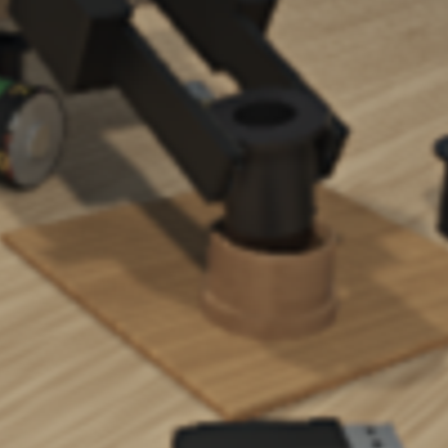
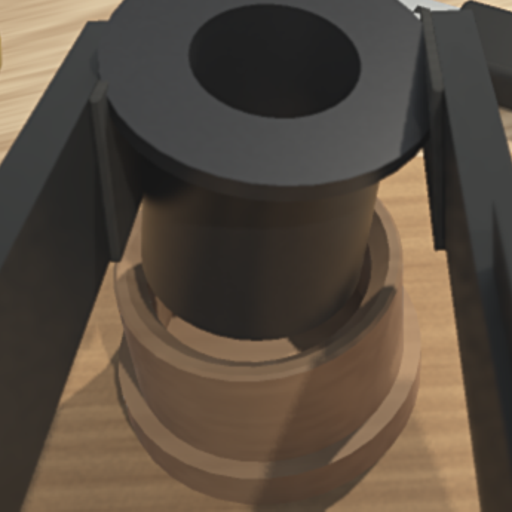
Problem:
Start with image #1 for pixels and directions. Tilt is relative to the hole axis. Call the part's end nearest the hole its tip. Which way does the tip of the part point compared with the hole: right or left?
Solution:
Right

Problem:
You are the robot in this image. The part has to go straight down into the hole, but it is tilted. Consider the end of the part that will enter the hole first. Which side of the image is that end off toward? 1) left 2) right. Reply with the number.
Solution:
2

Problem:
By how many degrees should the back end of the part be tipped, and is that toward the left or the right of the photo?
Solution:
7°, toward the right.

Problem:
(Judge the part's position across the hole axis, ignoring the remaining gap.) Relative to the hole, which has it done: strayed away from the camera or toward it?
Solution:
away

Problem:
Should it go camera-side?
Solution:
Yes.

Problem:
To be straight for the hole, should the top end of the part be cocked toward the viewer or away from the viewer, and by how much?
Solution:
Away from the viewer, 6°

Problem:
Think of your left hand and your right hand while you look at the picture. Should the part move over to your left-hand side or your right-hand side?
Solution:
It should move over to the right-hand side.

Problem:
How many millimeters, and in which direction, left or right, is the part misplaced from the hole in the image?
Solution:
1.3 mm, left

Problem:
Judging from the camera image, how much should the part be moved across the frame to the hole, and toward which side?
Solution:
1.3 mm toward the right
